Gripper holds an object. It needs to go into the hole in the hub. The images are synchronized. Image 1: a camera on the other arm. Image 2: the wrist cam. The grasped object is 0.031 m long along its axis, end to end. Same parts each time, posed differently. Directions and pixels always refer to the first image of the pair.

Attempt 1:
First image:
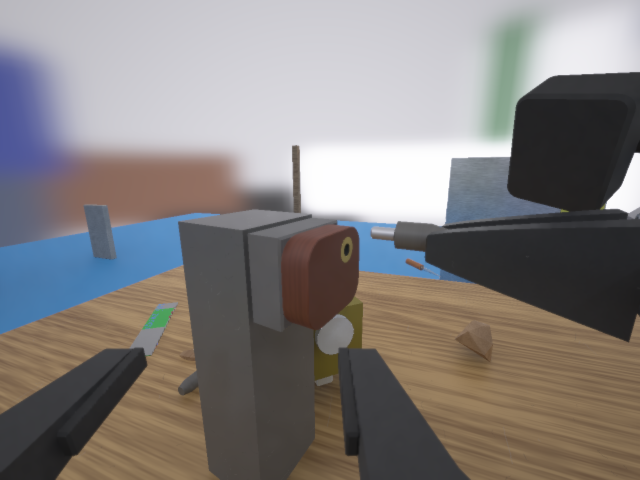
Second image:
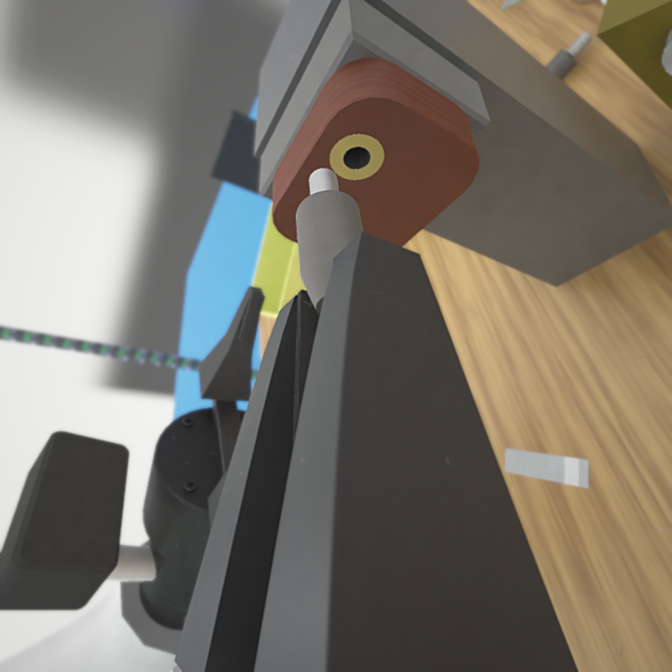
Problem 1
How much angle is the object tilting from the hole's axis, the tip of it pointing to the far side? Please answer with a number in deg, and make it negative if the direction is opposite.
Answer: -6
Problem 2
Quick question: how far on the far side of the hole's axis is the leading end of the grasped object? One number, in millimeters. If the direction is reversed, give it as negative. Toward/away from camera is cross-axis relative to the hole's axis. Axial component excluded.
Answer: -1.9
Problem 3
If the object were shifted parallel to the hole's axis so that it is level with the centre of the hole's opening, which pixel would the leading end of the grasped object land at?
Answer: (347, 229)

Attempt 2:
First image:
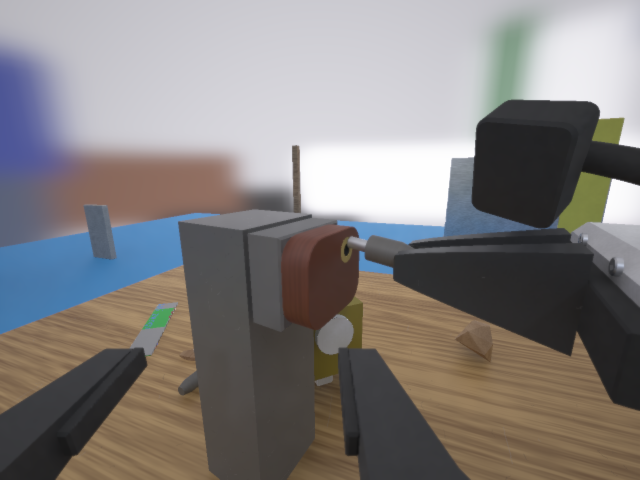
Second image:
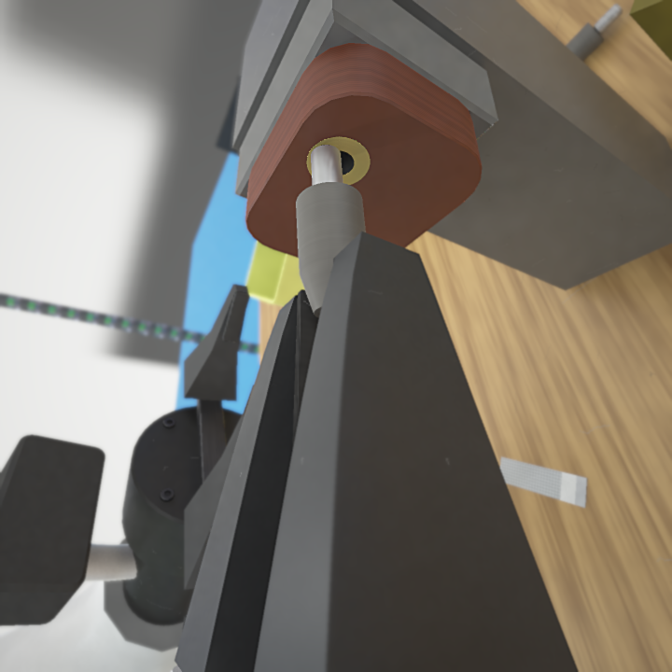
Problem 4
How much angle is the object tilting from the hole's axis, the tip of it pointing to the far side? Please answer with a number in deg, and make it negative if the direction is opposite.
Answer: 2
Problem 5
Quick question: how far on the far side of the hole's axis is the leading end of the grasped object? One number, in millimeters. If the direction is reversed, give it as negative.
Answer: 0.3
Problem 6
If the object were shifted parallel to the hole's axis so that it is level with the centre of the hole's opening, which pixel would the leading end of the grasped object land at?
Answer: (348, 241)

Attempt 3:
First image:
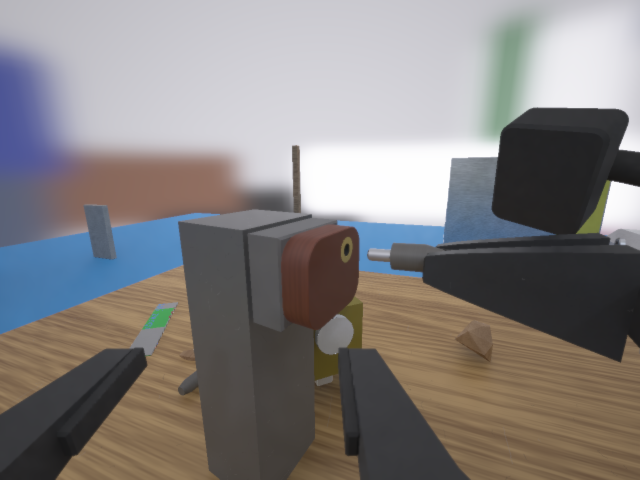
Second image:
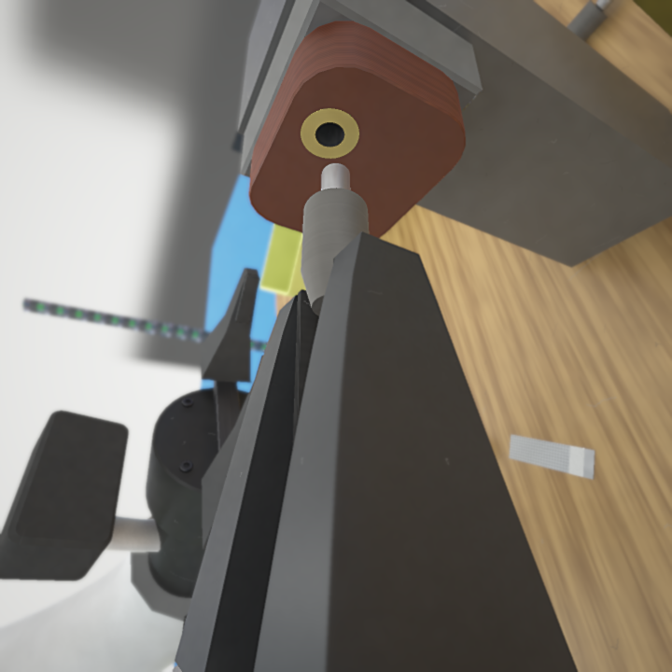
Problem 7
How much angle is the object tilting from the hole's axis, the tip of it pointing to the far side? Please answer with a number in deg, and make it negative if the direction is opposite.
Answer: -4
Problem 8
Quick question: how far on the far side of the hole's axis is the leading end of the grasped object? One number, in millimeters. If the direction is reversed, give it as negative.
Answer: 1.0
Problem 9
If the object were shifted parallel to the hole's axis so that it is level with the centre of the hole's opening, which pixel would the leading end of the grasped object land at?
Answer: (347, 251)

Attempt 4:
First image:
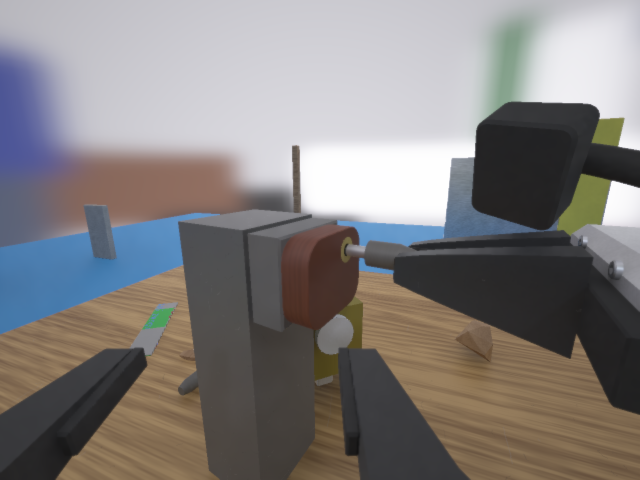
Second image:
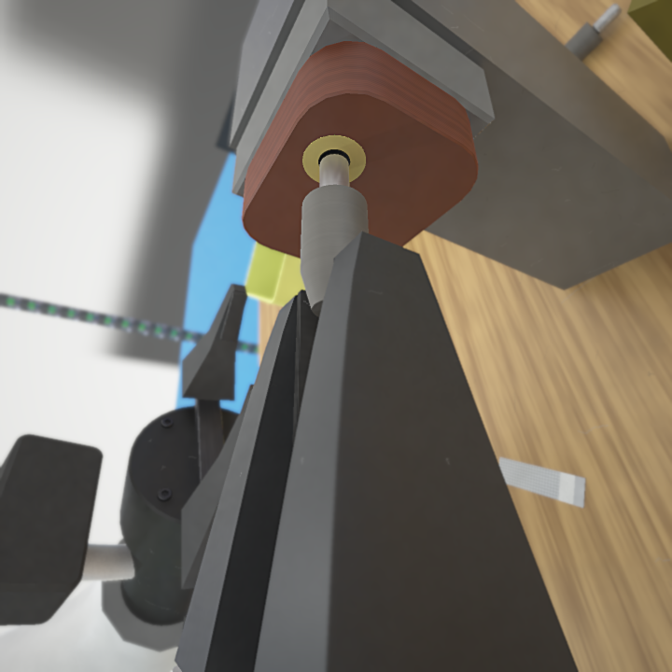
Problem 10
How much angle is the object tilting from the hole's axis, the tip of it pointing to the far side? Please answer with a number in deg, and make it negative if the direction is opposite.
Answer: 0
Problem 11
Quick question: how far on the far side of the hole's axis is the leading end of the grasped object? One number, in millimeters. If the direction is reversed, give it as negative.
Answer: 0.0
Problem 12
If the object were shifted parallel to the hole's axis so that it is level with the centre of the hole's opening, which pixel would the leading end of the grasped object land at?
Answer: (346, 249)

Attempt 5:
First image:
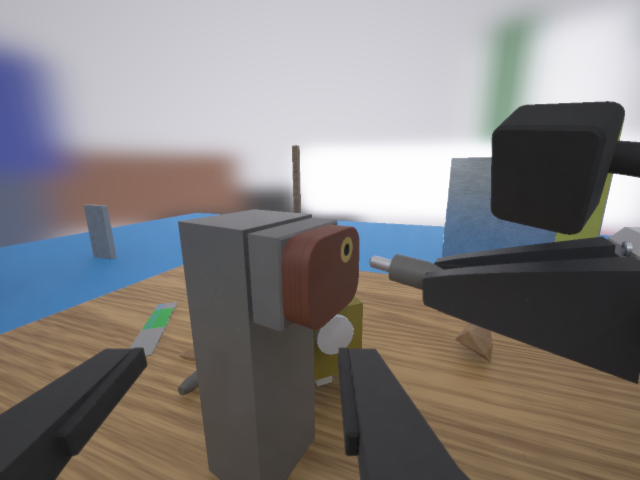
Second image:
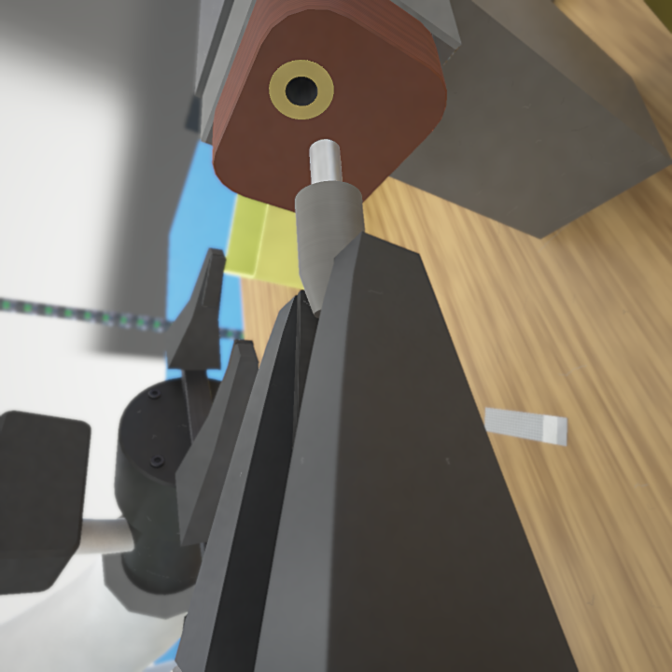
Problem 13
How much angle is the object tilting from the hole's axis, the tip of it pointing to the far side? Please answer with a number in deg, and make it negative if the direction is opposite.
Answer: 5
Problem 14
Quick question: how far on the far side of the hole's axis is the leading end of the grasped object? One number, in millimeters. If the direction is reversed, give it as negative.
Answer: 1.6
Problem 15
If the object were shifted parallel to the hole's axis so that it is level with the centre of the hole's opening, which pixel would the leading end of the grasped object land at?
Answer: (347, 257)
